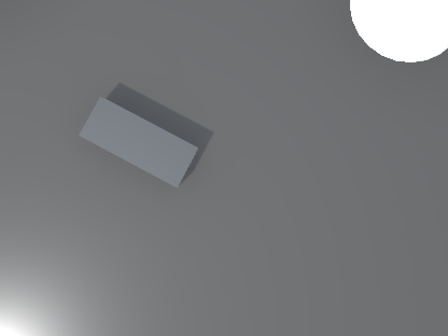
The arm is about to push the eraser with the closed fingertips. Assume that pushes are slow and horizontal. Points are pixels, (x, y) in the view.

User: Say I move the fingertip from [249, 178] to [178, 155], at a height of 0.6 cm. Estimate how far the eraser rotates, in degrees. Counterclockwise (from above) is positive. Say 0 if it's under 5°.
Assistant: 0
